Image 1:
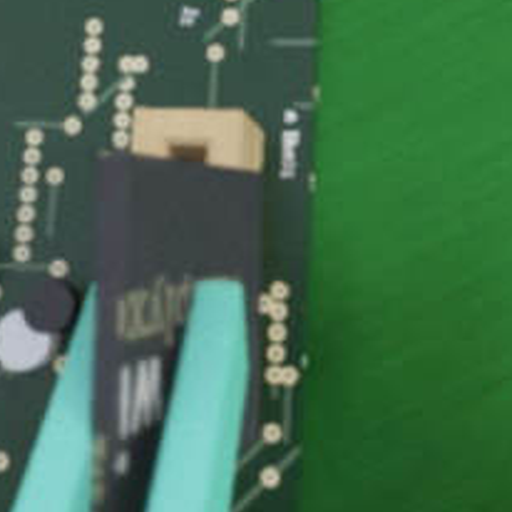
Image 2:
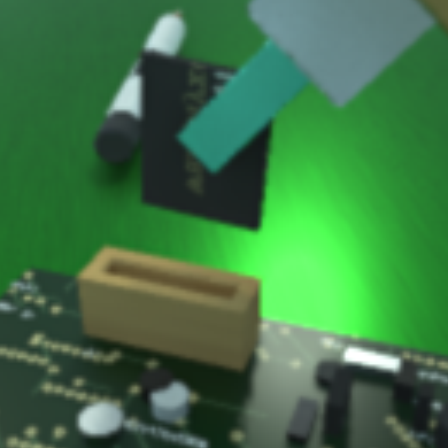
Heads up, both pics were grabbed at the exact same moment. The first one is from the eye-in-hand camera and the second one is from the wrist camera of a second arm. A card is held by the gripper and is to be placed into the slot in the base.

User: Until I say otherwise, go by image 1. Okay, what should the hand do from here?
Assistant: Tilt the card's back end 7° to the right and 5° toward the top of the picture, pivoting on its leading end. Move the card 9.2 mm to the left and 3.2 mm toward the top of the picture. Then slide it straight in.
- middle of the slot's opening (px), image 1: [176, 271]
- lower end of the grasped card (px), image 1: [250, 301]
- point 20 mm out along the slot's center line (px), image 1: [121, 260]
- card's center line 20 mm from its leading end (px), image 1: [173, 322]
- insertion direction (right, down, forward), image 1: [0.10, 0.24, 0.97]
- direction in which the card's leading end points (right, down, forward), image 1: [0.22, 0.14, 0.96]
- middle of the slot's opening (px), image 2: [170, 277]
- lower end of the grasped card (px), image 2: [201, 215]
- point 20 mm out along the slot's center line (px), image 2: [166, 184]
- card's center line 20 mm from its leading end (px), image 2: [205, 126]
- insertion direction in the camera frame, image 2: [-0.02, 0.84, 0.54]
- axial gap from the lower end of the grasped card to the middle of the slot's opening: 9.2 mm
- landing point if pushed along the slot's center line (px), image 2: [201, 255]
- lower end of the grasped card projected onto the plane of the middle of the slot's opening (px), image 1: [265, 303]
